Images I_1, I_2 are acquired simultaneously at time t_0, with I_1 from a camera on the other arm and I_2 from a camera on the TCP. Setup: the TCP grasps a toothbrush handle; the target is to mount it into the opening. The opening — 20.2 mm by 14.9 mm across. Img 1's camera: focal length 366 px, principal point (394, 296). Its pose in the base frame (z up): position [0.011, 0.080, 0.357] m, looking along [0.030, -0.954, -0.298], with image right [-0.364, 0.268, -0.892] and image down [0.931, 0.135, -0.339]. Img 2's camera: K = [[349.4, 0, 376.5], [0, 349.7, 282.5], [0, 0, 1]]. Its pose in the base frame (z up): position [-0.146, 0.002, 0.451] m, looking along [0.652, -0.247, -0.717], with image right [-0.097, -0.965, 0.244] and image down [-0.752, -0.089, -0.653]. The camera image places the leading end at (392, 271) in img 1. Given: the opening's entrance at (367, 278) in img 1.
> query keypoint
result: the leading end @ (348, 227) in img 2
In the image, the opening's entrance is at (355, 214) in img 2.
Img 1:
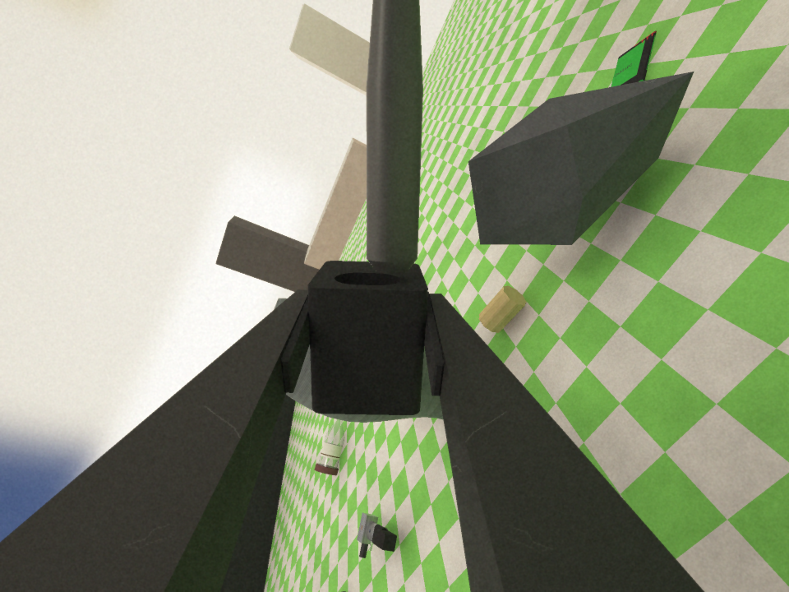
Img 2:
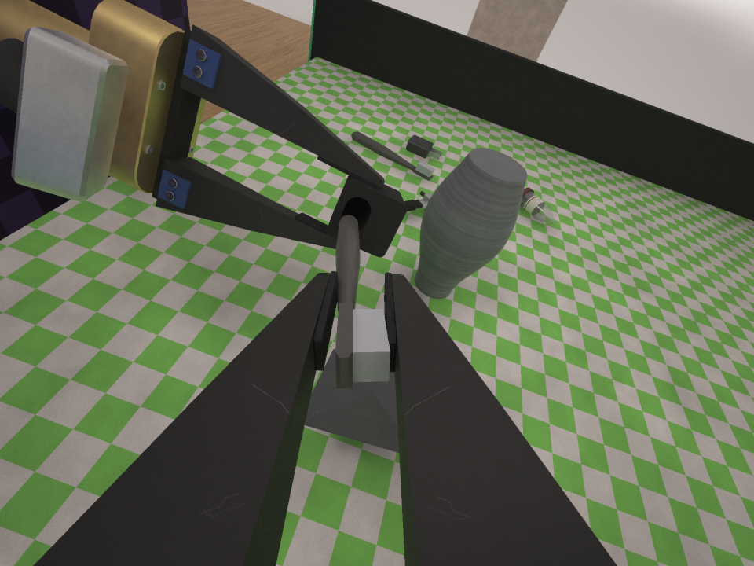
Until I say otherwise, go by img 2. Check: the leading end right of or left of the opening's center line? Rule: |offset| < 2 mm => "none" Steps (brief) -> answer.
Leading end at (348, 227), opening at (355, 214)
Gap along the axis ≈ 2.8 mm
Pushed straight in, it lands at (349, 225)
Its miss has a component of 4.9 px left
Scale that way ≈ 1.78 px/mm
Offset = 4.9 / 1.78 = 2.8 mm
=> left
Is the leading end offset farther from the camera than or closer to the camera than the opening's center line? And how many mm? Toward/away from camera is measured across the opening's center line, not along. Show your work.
Img 2: leading end at (348, 227), opening at (355, 214)
Img 1: leading end at (392, 271), opening at (367, 278)
Let g be the gap along the axis, d the offset away from img 2's camera, and s the offset to the right in img 2
s ≈ -2.8 mm
In img 2 it looks 7.4 mm out along the axis: 0.24 g + 0.97 d + 0.03 s = 7.4
In img 1 it looks 2.4 mm out along the axis: 0.97 g + 0.05 d + 0.25 s = 2.4
Solving: g = 2.8 mm, d = 7.0 mm
=> farther, 7.0 mm
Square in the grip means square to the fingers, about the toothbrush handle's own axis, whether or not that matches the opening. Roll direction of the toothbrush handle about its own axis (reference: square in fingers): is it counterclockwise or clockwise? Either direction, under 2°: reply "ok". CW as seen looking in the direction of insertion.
ok
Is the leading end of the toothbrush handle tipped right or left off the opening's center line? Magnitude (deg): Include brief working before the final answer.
Leading end at (348, 227)
50 mm back along its center line: (347, 259)
If it were straight, that would be at (343, 259)
The difference has a component of 4.6 px right
At about 2.32 px/mm, that's 4.6 / 2.32 = 2.0 mm
Its tail end leans asin(2.0 / 50) = 2° that way, so its leading end points left
=> left, 2°
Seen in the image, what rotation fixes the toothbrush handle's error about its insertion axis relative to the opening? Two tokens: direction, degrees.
clockwise 24
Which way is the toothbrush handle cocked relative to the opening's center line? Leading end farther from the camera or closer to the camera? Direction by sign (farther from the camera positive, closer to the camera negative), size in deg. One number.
0
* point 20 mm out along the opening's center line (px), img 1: (368, 212)
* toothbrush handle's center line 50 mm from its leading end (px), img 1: (395, 88)
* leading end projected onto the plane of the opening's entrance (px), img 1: (391, 280)
